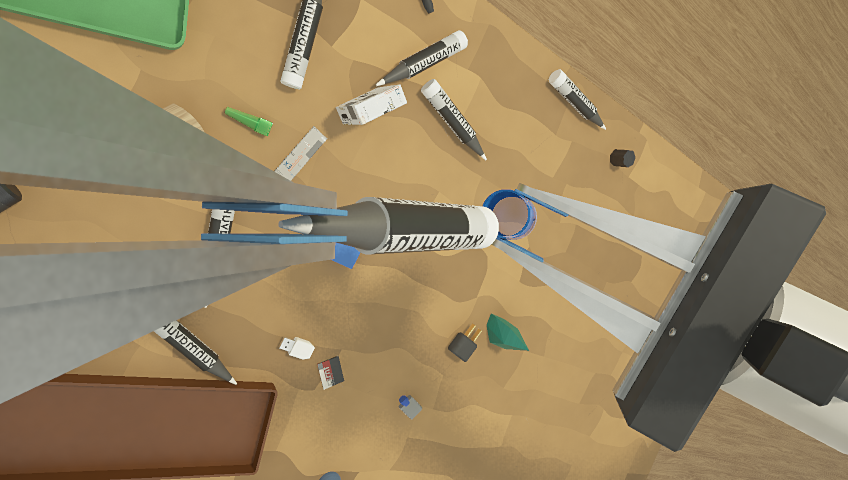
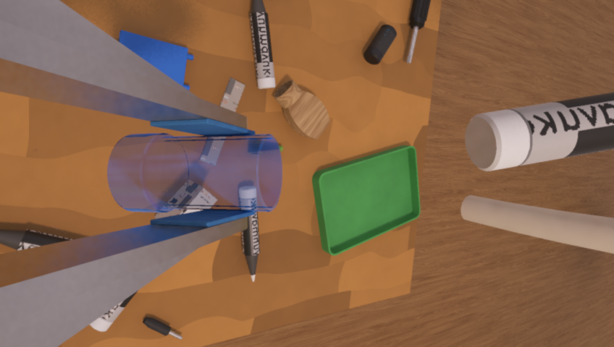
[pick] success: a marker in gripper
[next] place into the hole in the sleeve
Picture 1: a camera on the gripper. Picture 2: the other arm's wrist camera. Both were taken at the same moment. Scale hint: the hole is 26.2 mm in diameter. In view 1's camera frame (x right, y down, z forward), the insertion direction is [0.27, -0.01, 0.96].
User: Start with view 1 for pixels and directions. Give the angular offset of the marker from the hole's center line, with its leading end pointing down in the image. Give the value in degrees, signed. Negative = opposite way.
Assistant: -0.1
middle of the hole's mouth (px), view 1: [505, 213]
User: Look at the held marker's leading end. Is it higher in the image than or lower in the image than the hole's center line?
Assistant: lower
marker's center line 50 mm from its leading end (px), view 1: [413, 226]
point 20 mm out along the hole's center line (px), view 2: [324, 172]
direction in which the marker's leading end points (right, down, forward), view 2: [-0.98, 0.17, -0.09]
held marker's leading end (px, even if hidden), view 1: [480, 227]
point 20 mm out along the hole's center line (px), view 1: [501, 212]
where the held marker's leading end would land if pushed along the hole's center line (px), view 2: [271, 146]
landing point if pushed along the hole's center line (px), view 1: [498, 228]
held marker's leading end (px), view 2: [479, 143]
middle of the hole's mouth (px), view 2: [271, 172]
